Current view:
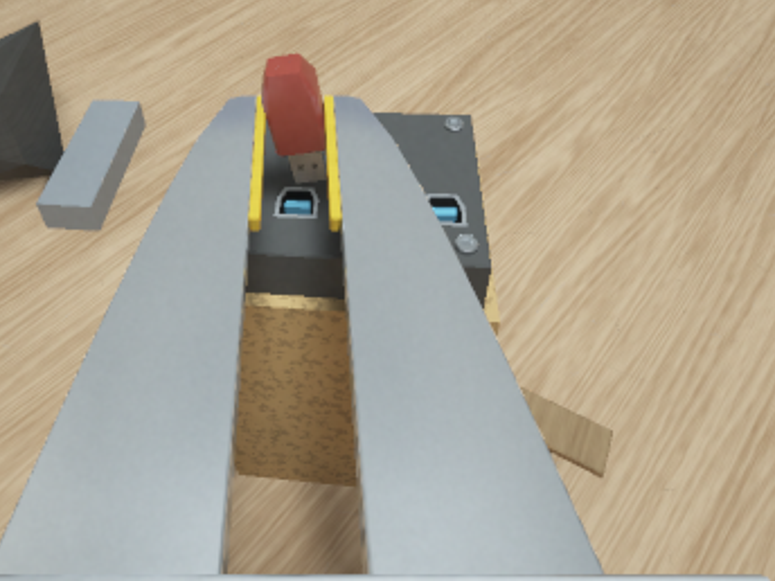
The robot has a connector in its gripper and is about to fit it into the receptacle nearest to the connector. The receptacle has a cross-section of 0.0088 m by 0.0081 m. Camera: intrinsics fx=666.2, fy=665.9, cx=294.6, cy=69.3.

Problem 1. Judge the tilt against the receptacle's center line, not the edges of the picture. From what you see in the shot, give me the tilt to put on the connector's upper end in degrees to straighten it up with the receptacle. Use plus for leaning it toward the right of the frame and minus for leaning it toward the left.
8°

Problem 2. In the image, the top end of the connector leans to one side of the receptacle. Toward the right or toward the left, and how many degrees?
Toward the left, 8°

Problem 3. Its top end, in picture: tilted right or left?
left

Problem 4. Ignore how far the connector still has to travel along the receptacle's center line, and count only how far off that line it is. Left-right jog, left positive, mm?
4.3 mm

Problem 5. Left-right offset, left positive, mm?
-4.3 mm

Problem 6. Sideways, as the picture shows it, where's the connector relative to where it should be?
Too far right
